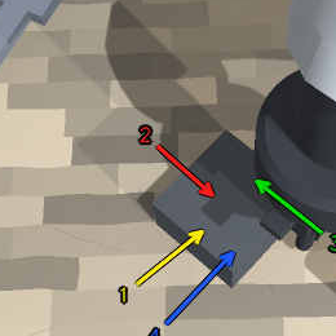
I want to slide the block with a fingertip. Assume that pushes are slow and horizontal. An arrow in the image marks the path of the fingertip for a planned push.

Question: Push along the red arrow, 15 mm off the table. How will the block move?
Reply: It slides along with almost no turn.
